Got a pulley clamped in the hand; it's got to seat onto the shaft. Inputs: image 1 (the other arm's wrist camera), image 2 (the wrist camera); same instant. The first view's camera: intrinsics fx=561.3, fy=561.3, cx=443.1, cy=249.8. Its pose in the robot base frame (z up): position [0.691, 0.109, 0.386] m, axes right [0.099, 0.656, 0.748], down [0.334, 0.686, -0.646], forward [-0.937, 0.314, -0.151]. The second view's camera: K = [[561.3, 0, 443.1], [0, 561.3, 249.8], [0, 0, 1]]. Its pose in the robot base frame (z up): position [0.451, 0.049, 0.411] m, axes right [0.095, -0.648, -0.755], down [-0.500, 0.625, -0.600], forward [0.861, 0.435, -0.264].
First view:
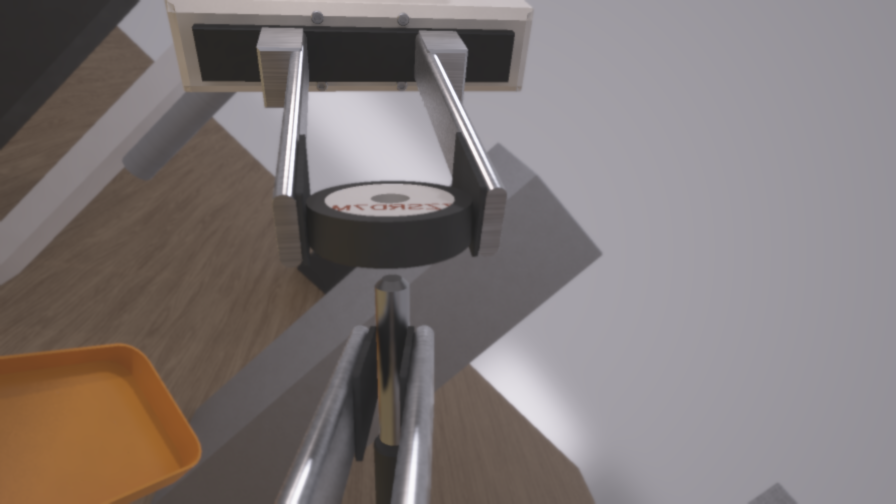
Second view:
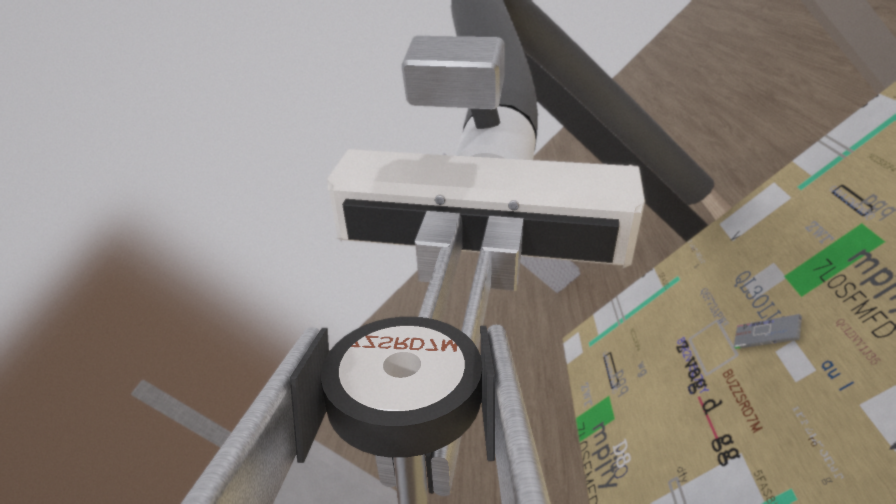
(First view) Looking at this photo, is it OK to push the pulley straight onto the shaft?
Yes. It's lined up and straight, so slide it straight on.
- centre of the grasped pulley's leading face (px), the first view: (391, 241)
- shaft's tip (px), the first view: (391, 278)
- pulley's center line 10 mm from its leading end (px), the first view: (390, 202)
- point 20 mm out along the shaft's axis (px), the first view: (390, 202)
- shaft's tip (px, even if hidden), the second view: (406, 424)
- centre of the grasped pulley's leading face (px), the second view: (404, 396)
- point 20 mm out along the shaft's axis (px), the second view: (402, 367)
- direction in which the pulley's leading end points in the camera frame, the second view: [0.02, 0.87, 0.50]
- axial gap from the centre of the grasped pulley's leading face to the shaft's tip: 10 mm
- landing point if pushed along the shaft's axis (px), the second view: (406, 424)
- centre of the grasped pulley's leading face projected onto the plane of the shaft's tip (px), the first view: (391, 278)
